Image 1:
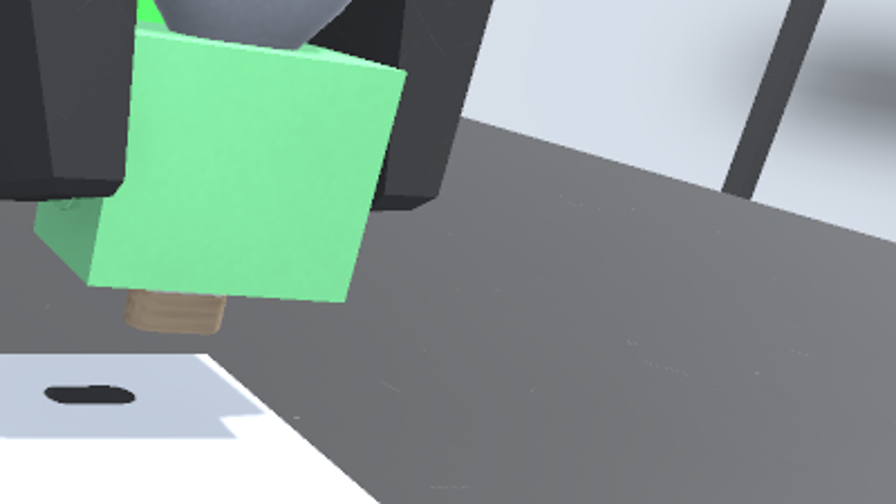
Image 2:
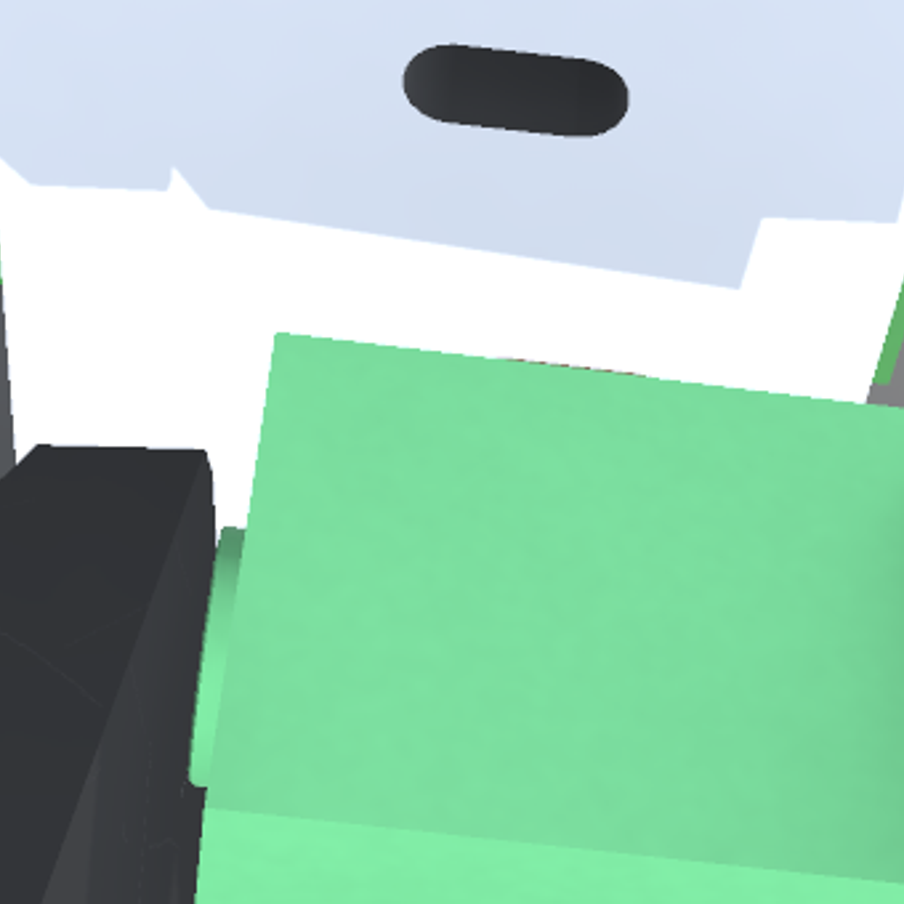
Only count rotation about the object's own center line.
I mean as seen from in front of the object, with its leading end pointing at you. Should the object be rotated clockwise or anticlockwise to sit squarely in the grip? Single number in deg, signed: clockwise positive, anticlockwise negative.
8
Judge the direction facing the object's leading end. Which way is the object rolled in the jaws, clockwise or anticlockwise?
anticlockwise
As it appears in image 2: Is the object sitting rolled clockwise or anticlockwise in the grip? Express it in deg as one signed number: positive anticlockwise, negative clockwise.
-8
